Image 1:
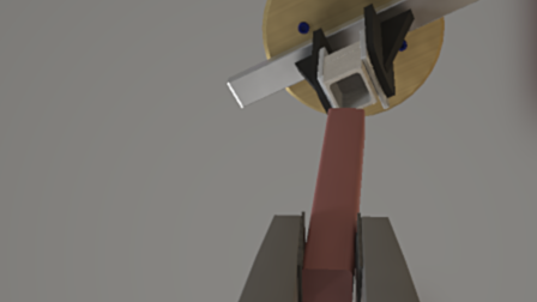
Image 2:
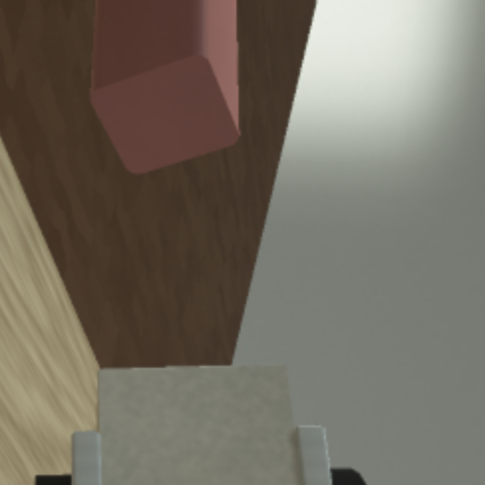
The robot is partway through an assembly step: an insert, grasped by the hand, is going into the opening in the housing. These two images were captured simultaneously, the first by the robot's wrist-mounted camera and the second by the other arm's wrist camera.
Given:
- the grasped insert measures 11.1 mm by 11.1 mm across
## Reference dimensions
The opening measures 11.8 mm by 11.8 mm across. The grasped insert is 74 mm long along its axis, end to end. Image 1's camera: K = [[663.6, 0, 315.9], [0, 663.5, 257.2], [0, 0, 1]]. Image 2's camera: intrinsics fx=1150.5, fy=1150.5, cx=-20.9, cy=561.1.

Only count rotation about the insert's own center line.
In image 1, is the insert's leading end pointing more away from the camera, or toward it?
away

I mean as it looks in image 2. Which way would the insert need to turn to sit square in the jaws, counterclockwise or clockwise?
counterclockwise
